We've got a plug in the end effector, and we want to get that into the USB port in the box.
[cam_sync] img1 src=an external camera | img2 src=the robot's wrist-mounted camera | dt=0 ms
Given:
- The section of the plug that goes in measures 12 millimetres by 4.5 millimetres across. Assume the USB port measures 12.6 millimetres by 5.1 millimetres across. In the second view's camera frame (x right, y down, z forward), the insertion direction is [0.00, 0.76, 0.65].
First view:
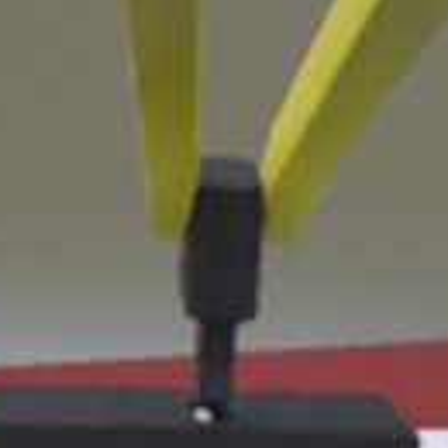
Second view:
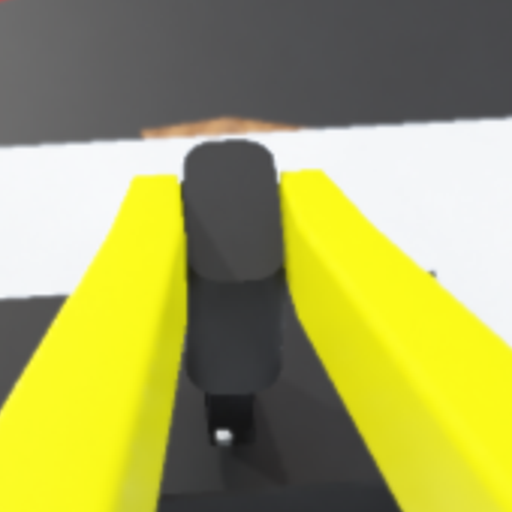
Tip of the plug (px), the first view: (212, 390)
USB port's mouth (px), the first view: (211, 410)
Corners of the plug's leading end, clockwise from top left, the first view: (192, 377), (225, 378), (232, 403), (199, 402)
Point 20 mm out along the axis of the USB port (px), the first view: (218, 265)
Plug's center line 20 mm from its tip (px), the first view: (220, 248)
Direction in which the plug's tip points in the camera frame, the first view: [-0.10, 0.96, 0.27]
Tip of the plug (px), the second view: (228, 383)
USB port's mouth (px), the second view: (228, 398)
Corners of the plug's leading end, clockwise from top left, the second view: (205, 338), (245, 337), (252, 431), (210, 432)
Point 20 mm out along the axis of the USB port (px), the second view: (229, 275)
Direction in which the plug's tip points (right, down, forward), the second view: [0.00, 0.68, 0.73]
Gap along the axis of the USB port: 2.9 mm
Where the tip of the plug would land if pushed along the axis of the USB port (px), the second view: (228, 400)
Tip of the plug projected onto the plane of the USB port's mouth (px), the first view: (211, 411)

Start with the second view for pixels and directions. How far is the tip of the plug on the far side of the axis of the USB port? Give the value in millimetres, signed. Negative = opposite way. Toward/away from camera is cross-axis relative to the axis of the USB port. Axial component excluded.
-0.3

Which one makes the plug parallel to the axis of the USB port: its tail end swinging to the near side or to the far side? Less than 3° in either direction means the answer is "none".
Far side

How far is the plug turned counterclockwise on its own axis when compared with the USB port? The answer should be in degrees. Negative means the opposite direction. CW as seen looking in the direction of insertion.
-2

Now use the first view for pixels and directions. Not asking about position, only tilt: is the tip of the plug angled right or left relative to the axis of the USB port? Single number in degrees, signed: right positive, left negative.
0
